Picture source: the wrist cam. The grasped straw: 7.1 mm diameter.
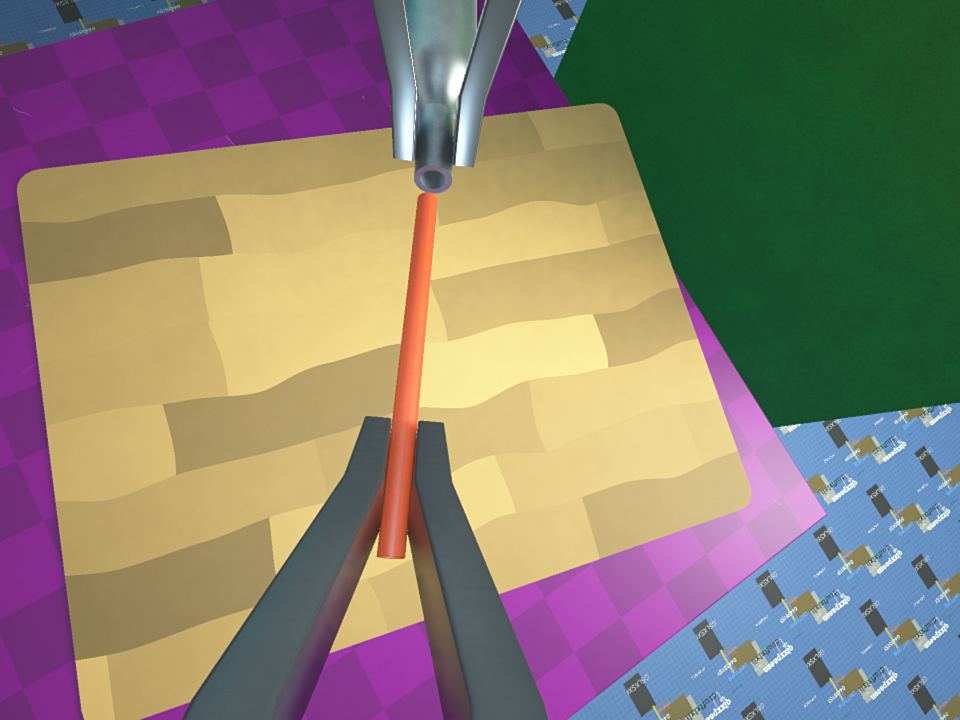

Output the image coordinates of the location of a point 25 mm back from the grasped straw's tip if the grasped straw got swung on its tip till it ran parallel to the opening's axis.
[424, 257]
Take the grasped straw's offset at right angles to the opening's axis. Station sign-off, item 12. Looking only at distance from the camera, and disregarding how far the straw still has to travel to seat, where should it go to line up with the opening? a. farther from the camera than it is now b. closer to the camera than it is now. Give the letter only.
b
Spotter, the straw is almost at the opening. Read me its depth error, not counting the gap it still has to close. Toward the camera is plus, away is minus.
-1 mm
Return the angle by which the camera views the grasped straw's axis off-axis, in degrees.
46.2
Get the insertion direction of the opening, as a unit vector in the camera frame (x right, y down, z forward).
[0.00, -0.90, 0.43]
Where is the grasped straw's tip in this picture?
[427, 199]
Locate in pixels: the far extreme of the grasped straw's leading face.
[427, 206]
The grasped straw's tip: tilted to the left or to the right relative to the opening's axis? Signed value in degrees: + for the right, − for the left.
+2.1
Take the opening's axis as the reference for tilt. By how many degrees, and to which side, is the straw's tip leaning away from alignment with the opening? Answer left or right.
2.1 degrees, right
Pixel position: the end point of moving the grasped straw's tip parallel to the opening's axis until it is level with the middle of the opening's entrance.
[428, 182]
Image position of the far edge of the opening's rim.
[432, 188]
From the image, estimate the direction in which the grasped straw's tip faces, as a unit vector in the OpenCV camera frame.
[0.03, -0.89, 0.46]
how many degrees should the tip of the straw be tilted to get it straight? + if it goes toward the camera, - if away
+1.6°
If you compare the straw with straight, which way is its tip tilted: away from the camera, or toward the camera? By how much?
Away from the camera, 1.6 degrees
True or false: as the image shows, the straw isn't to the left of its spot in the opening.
False
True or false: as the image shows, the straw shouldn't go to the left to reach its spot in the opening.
True
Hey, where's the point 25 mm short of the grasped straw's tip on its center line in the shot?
[421, 256]
